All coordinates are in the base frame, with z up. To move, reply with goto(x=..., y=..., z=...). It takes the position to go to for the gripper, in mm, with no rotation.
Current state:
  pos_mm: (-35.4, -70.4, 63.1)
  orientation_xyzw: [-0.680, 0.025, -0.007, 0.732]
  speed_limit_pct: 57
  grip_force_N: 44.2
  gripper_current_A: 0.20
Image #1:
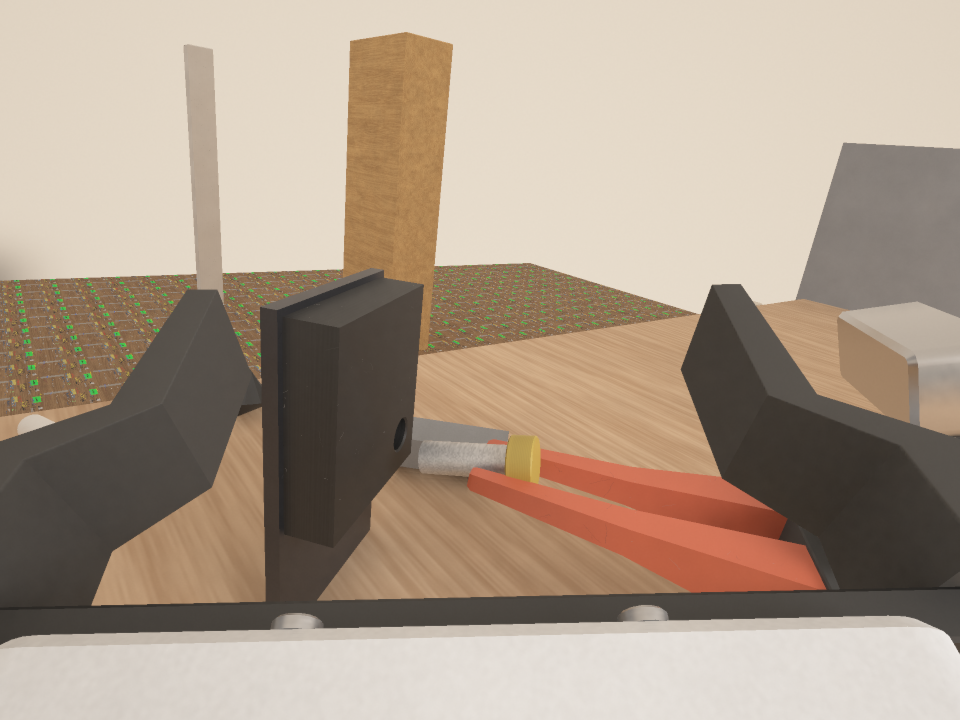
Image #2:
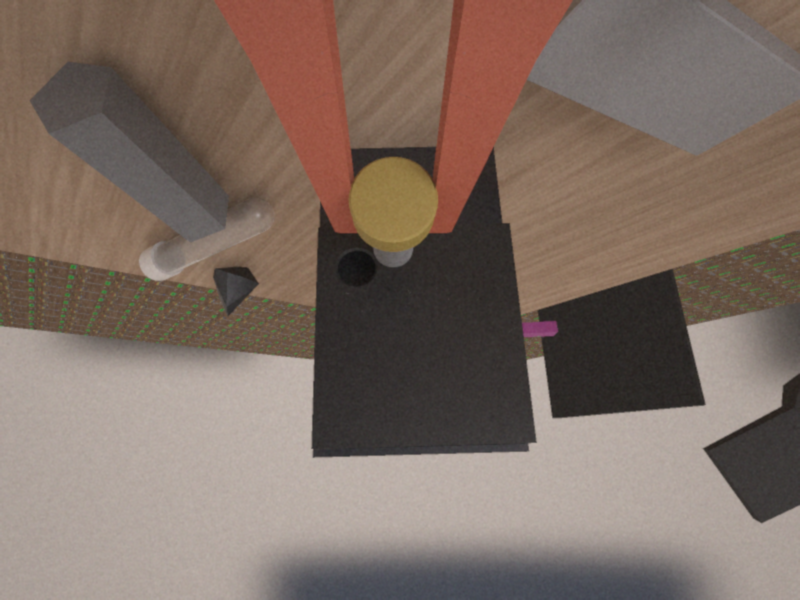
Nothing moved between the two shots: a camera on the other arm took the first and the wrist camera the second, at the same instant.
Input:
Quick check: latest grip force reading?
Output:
44.2 N

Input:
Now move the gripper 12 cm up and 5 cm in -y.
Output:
goto(x=-35.4, y=-120.4, z=183.1)
